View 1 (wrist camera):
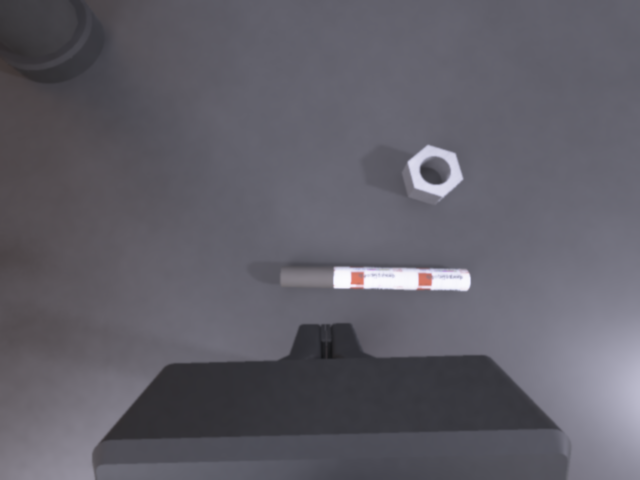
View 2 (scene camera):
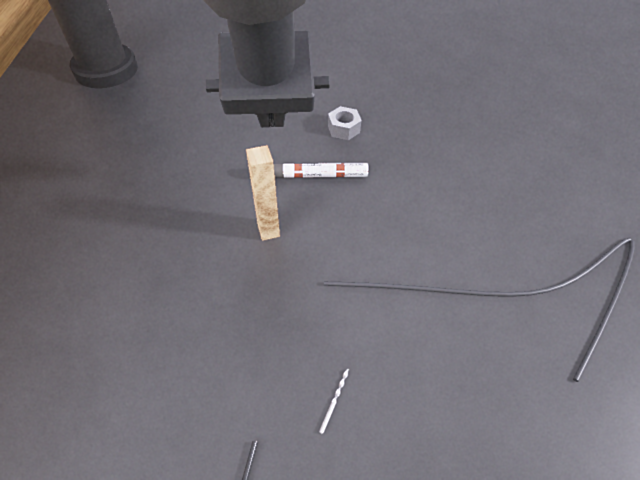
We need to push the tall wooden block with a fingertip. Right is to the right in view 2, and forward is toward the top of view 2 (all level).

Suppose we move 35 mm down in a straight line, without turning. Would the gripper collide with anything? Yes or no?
No
